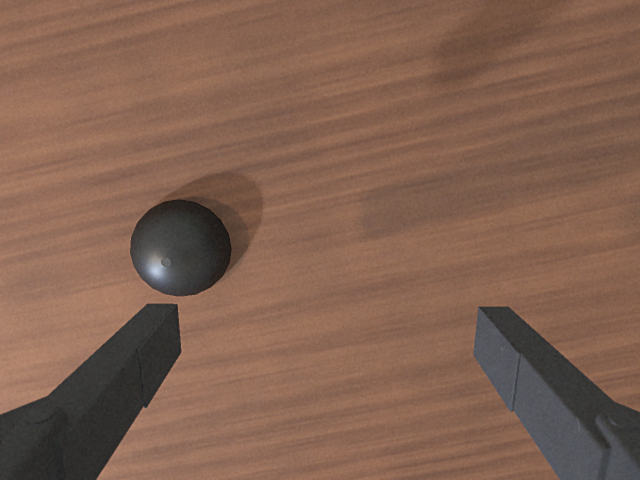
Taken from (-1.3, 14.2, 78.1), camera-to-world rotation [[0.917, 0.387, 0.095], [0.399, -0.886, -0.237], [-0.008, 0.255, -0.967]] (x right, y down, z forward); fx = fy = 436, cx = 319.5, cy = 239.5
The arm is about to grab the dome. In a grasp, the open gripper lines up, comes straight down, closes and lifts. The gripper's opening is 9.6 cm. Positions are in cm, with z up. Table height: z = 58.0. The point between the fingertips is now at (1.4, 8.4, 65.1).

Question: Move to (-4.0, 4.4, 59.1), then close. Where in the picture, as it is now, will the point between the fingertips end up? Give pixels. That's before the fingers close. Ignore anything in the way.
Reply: (185, 300)

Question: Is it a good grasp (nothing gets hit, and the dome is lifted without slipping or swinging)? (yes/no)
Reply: no
